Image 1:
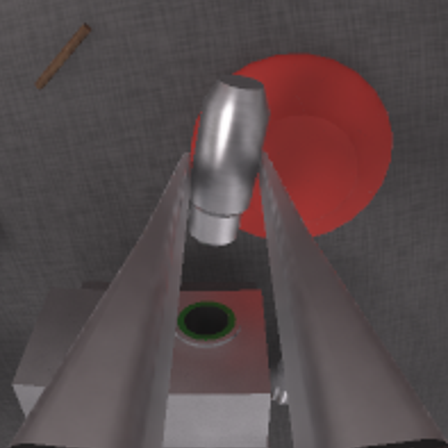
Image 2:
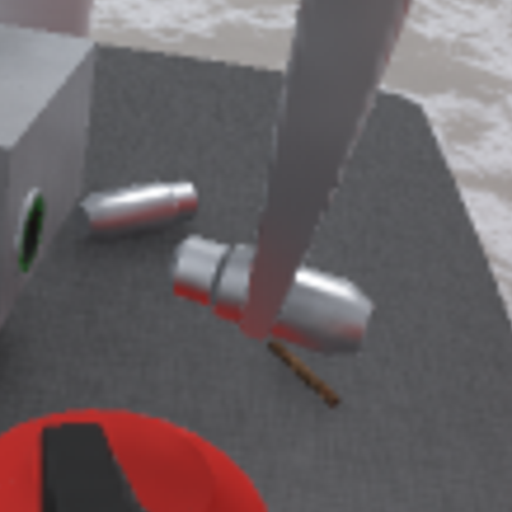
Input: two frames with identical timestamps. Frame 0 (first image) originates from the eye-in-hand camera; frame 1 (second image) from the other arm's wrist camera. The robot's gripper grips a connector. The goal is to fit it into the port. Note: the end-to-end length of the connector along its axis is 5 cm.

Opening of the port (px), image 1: x=206, y=320
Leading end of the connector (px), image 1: x=211, y=236
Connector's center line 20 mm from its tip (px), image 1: x=222, y=179
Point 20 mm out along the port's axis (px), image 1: x=204, y=275
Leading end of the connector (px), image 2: x=176, y=262
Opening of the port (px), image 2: x=32, y=234
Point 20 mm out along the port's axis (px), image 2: x=107, y=251
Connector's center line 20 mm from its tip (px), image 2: x=251, y=288
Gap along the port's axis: 38.0 mm
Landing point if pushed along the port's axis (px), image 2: x=29, y=229
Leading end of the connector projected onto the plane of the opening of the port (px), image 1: x=214, y=325
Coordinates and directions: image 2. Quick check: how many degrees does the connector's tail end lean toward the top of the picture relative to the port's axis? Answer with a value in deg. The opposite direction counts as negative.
-5
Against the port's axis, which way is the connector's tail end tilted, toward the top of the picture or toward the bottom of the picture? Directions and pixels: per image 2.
Down
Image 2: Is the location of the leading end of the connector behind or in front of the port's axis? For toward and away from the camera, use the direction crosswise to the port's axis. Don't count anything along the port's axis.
In front
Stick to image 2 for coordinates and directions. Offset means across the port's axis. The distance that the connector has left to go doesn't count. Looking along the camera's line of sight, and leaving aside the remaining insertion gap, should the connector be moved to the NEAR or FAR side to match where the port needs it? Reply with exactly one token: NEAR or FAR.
FAR
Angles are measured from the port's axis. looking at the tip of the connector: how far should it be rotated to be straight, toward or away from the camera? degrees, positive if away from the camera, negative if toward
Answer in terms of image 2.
-9°
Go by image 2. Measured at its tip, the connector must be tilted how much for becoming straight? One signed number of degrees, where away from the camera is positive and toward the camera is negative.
-9°
